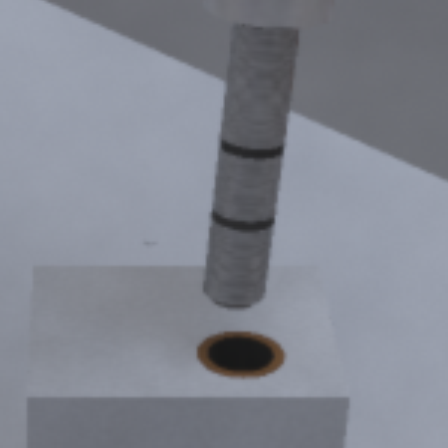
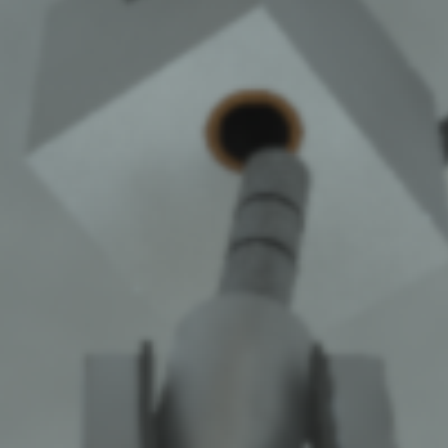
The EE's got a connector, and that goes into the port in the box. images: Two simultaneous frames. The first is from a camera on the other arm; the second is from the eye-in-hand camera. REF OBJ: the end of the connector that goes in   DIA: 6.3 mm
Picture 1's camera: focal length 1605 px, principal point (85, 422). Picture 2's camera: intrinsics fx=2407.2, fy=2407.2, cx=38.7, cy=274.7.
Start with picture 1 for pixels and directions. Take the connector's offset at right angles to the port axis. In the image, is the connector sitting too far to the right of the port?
No

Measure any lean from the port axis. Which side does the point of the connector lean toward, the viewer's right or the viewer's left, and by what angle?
The viewer's left, 3.2°

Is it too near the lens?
Yes

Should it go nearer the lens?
No

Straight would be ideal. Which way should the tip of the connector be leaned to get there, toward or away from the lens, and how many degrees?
Away from the lens, 5.0°
